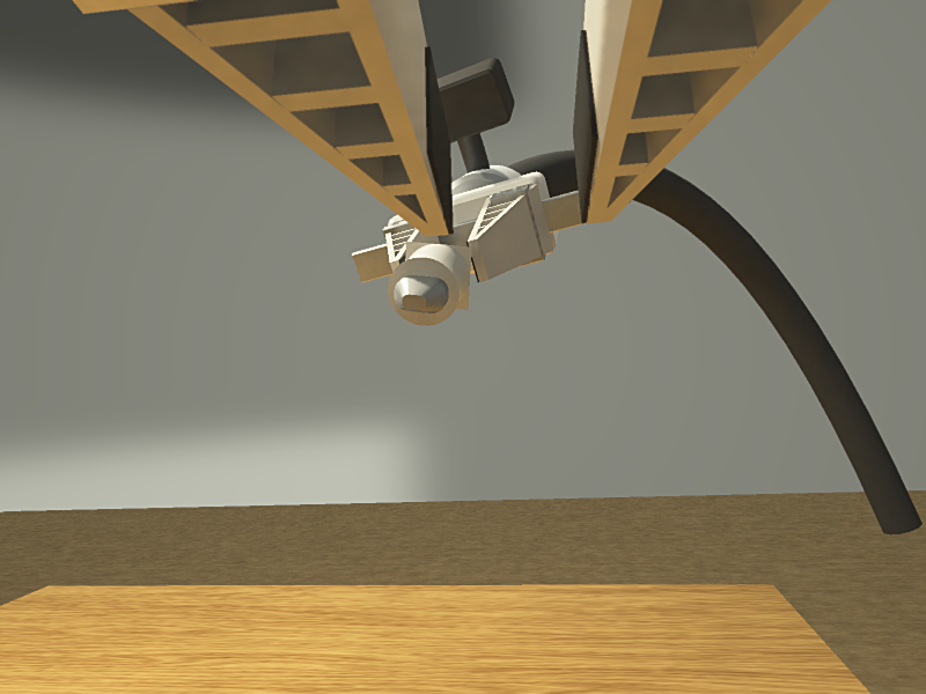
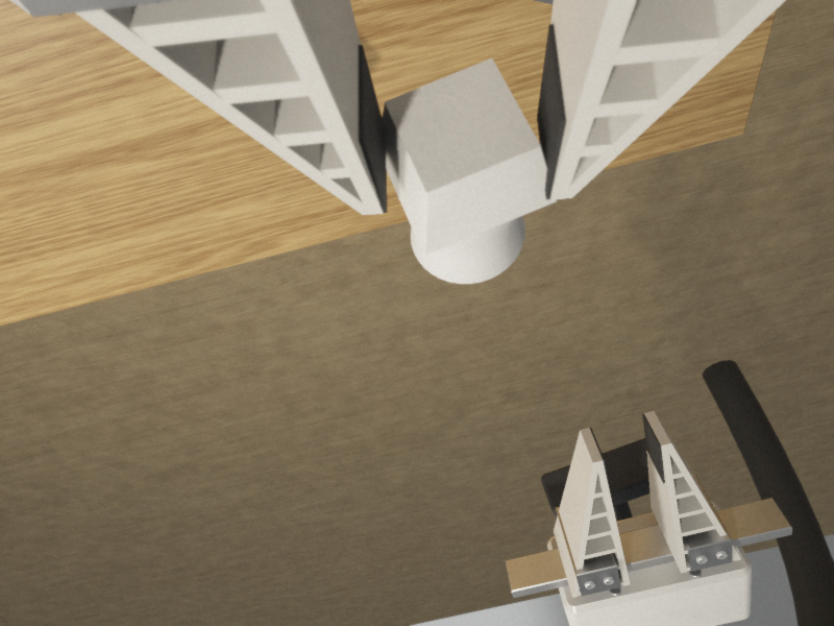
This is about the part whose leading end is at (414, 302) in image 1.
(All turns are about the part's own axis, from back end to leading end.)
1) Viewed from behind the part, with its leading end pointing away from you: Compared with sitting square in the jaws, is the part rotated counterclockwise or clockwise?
counterclockwise

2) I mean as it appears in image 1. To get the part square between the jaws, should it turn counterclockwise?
yes

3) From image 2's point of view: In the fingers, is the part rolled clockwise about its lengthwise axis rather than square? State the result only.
no

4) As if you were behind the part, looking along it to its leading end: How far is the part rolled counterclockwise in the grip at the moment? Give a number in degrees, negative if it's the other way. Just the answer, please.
20
